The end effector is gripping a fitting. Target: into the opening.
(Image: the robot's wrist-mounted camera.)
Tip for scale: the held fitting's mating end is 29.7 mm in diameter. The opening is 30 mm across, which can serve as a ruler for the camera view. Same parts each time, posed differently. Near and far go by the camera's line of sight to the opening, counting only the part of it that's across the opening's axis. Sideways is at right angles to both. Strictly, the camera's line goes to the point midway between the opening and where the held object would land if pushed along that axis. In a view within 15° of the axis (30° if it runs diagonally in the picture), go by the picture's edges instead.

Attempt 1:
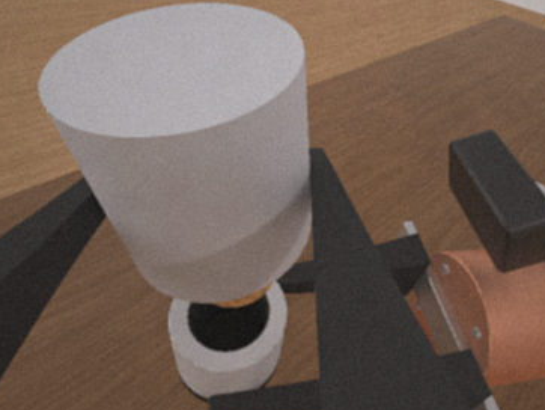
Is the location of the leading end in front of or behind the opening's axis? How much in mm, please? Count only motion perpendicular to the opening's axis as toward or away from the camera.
Behind, 3.0 mm
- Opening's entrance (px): (229, 311)
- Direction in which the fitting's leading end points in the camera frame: [0.01, 0.73, 0.69]
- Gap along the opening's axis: 24.4 mm

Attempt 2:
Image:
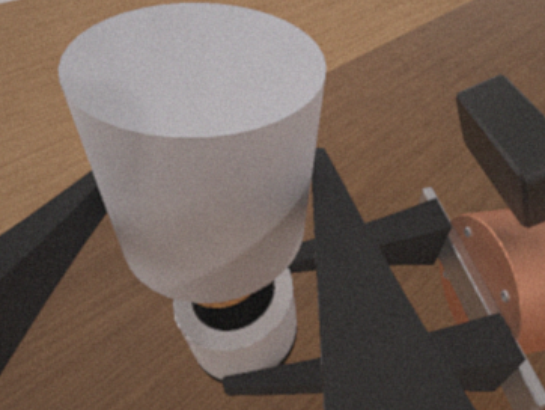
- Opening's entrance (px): (233, 290)
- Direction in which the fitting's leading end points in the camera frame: [-0.11, 0.73, 0.68]
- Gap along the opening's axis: 14.4 mm

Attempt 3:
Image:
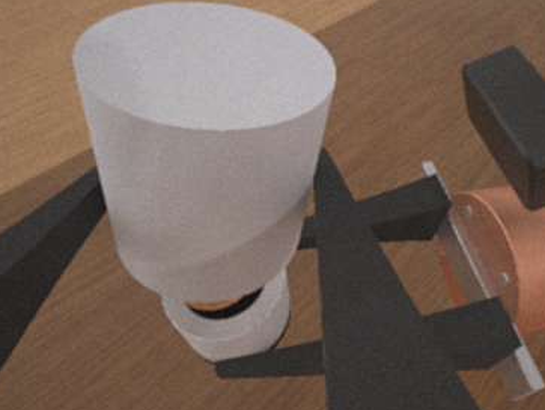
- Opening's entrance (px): (223, 276)
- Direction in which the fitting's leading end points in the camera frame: [-0.18, 0.74, 0.65]
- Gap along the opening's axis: 6.1 mm

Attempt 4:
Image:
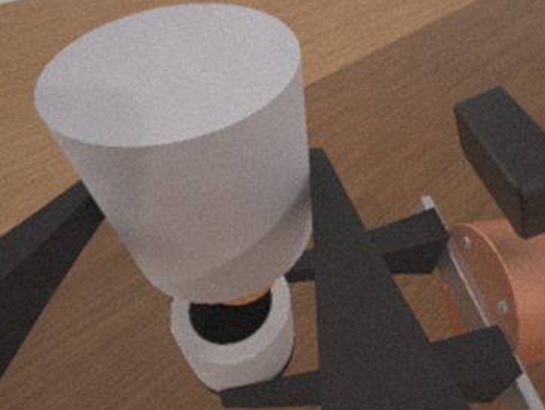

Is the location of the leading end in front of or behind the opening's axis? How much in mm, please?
Behind, 2.2 mm
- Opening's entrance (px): (230, 302)
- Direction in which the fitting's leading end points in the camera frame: [0.03, 0.71, 0.71]
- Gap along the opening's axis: 17.2 mm

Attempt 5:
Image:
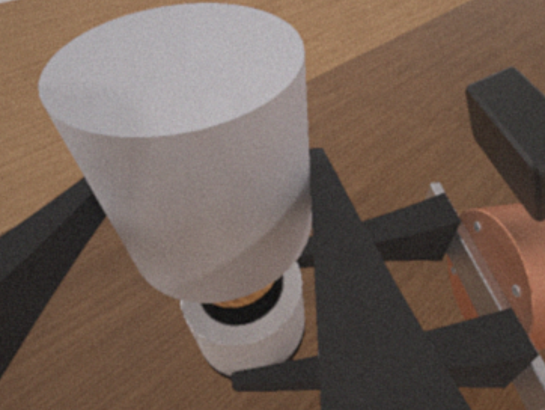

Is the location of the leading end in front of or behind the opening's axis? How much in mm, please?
0.0 mm
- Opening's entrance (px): (241, 284)
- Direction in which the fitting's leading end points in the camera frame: [0.01, 0.73, 0.69]
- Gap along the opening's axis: 10.3 mm

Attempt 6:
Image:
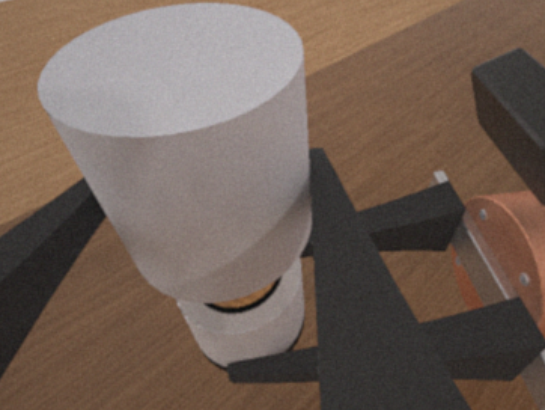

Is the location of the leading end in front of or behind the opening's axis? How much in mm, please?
Behind, 0.2 mm
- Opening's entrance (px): (238, 271)
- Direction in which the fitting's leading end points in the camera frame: [0.02, 0.73, 0.69]
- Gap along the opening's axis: 0.9 mm

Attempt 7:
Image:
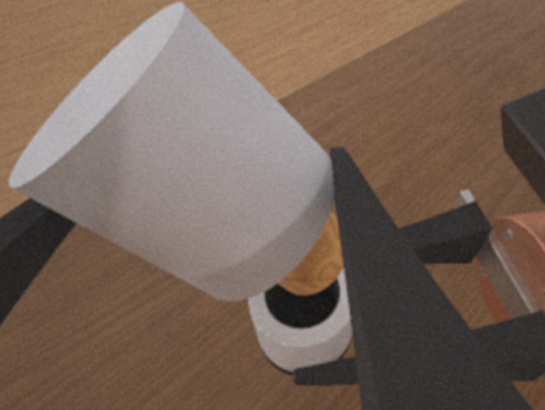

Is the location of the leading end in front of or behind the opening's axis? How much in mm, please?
In front, 5.1 mm
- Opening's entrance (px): (302, 290)
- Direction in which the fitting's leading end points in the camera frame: [0.57, 0.58, 0.58]
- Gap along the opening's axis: 35.4 mm
